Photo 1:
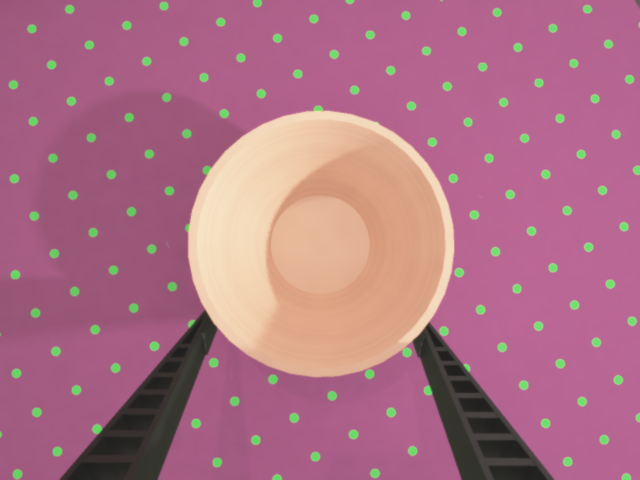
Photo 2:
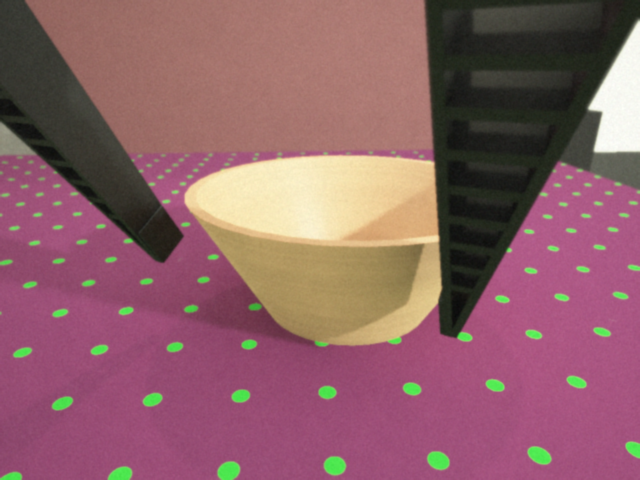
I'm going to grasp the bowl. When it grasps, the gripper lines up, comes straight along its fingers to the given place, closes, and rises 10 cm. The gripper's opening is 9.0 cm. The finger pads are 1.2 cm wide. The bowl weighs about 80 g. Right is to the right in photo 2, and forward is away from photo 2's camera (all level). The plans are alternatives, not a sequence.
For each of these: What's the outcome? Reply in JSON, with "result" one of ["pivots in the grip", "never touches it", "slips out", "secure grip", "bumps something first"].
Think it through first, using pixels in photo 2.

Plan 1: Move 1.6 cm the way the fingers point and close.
Open fingertips: [195, 277] and [446, 343]
Their height above the table: 1.1 cm
Way in: clear.
The fingers overlap it by 4.1 cm from their tips.
They meet a corner or a slope.
That's too steep for friction to hold.
Answer: {"result": "slips out"}

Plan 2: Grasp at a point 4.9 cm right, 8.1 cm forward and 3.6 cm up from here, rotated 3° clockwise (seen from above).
Open fingertips: [322, 112] and [523, 123]
Their height above the table: 6.1 cm
Way in: clear.
Between the pads: nothing. They close 2.9 cm to the side of it.
Answer: {"result": "never touches it"}
